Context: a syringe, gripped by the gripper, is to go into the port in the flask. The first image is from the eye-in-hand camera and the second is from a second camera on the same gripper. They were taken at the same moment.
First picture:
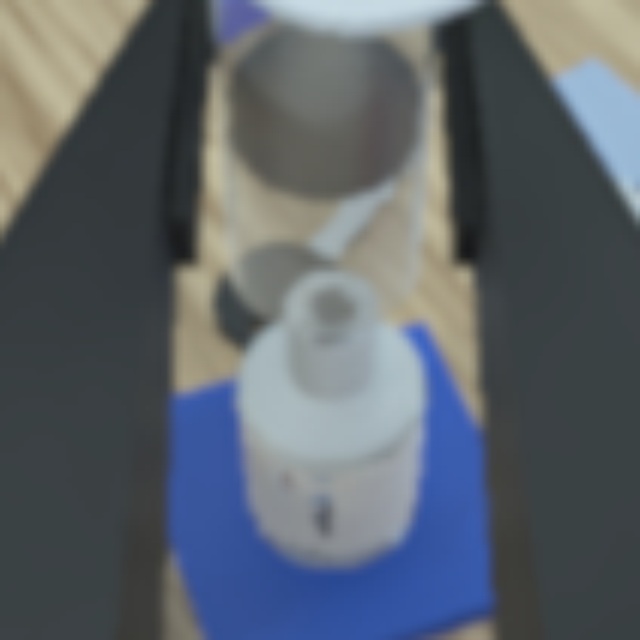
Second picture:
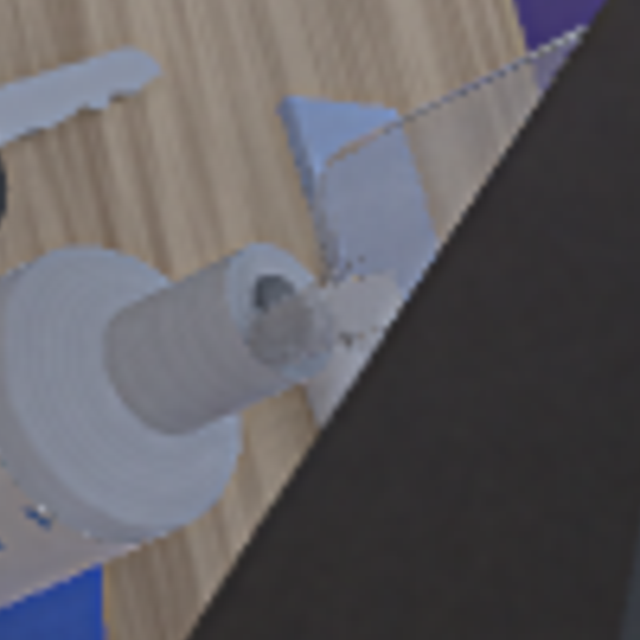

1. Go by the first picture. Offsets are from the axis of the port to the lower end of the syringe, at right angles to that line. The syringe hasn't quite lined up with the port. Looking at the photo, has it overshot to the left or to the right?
It has overshot to the left.
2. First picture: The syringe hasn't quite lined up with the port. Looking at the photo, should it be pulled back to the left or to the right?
It should be pulled back to the right.
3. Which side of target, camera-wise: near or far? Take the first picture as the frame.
Near.
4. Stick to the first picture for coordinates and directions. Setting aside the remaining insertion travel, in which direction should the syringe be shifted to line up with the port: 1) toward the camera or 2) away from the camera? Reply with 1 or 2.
2
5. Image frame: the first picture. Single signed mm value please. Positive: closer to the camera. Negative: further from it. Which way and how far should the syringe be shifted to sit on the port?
-4.0
